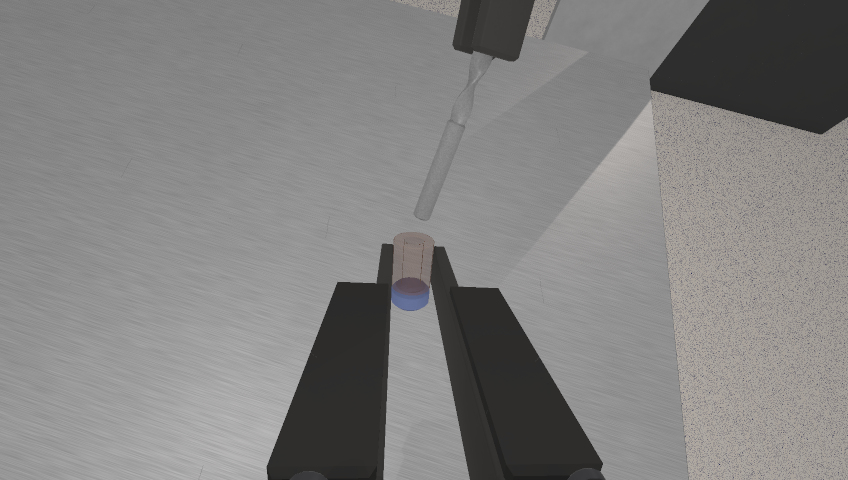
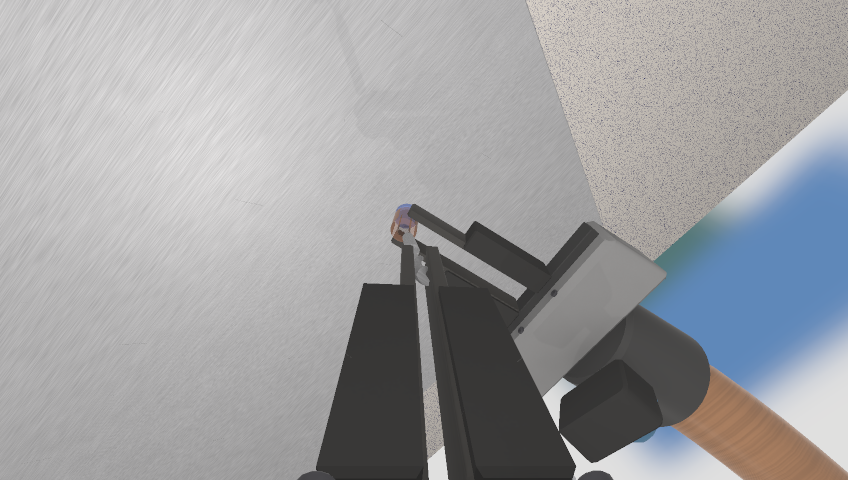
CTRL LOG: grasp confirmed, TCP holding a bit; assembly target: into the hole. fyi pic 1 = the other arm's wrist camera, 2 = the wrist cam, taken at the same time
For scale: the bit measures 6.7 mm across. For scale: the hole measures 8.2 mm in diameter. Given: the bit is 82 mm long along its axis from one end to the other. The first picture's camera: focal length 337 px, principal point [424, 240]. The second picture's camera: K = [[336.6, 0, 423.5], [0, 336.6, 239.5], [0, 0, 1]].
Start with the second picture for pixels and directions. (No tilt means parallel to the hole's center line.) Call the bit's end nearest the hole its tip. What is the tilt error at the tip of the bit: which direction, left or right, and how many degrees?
Left, 5°
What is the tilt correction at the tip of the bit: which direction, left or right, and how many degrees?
Right, 5°
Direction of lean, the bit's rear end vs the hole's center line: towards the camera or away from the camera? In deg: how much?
Towards, 15 deg
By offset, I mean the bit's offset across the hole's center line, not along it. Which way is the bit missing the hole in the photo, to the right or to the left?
It's missing it to the right.
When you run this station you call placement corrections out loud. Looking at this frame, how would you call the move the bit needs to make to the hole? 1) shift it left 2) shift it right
1
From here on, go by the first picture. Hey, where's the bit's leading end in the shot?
[420, 217]
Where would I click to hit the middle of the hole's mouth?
[414, 239]
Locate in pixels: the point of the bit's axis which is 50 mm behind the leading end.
[472, 83]
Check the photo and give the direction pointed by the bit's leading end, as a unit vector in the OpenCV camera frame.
[-0.34, 0.86, 0.37]
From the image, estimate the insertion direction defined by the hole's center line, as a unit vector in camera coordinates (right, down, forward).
[-0.08, 0.91, 0.41]
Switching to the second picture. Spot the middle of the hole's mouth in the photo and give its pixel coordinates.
[403, 230]
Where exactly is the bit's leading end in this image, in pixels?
[407, 237]
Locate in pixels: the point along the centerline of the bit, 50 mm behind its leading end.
[415, 257]
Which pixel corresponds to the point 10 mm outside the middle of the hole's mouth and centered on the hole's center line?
[402, 236]
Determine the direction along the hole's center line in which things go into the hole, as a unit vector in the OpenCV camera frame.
[0.03, -0.41, 0.91]
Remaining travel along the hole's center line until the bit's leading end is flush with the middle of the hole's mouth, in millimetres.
11 mm
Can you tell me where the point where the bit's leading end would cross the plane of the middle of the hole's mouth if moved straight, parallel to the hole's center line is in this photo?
[409, 230]
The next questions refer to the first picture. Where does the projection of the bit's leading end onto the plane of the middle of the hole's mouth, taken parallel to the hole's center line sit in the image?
[418, 242]
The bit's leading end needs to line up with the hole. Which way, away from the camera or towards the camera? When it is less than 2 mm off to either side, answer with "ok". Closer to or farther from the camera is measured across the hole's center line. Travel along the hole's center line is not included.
Away
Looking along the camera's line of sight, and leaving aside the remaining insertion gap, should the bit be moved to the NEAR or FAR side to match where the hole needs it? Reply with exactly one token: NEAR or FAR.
FAR
